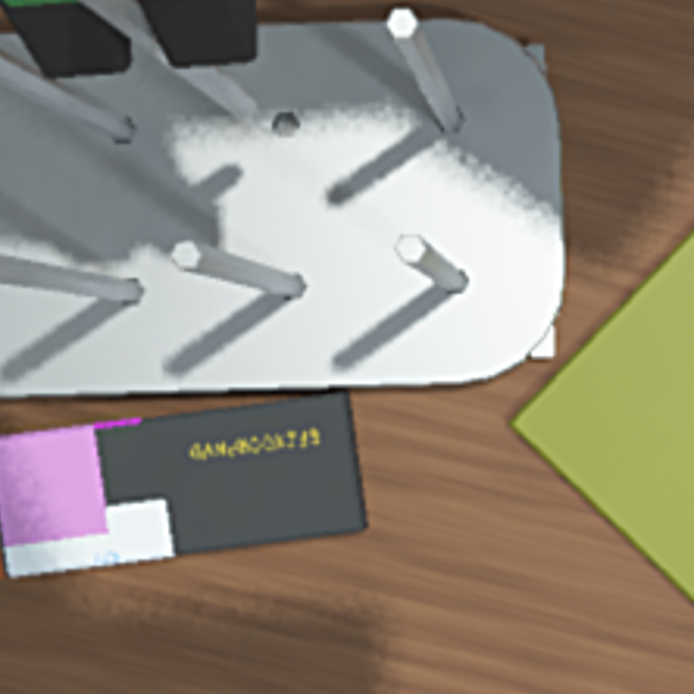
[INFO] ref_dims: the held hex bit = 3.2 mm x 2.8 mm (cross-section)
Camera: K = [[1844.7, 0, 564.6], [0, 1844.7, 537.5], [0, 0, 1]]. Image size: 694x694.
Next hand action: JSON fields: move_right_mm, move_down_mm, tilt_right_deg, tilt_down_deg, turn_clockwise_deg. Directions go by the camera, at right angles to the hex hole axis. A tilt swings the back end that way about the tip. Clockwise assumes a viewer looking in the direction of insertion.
{"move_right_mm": 0.1, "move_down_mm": -1.8, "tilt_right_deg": 0, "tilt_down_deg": 0, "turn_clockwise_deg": 3}
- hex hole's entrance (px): (286,124)
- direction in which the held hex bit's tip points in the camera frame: [0.01, -0.09, 1.00]
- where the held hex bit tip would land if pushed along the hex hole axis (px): (285,138)
